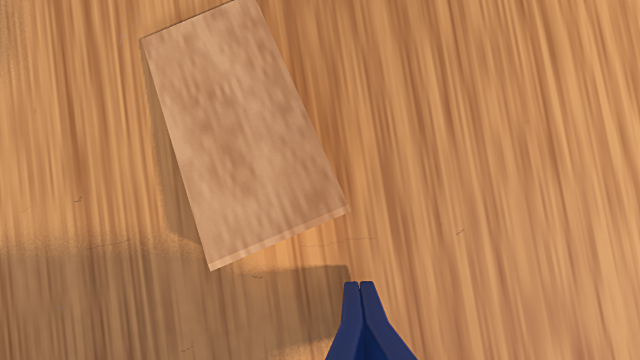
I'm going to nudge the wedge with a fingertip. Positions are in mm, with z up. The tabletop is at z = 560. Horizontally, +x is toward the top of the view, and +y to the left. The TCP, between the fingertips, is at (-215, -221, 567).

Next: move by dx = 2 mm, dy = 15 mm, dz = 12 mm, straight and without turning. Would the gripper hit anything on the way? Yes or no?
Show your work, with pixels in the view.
Path of the gripper's tip: (358, 311) to (311, 312)
Height above the table: 7 mm to 18 mm
Nothing is in the way.
Answer: No

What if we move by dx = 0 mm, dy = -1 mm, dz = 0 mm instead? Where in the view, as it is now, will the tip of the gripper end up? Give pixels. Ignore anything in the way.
(363, 311)
